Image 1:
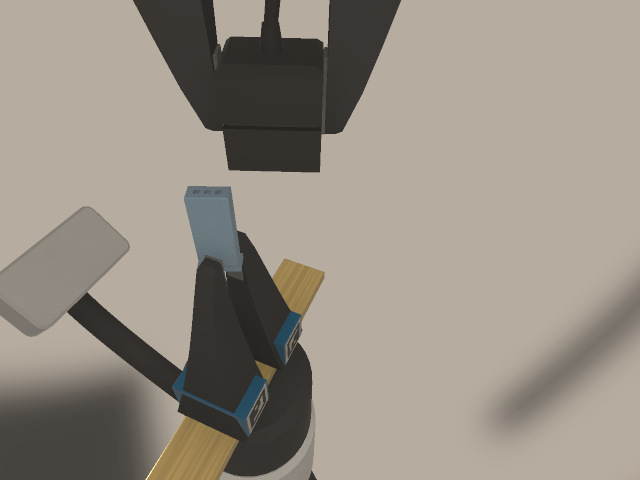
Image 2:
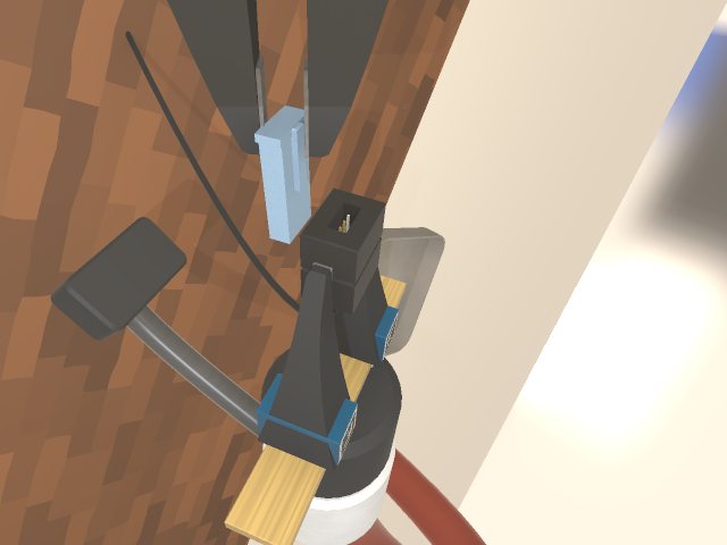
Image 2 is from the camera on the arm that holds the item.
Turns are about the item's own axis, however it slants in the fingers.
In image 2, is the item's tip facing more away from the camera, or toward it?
Away
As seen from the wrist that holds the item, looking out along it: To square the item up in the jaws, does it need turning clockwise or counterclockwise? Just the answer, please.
Counterclockwise
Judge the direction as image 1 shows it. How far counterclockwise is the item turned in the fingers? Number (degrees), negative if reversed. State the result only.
23
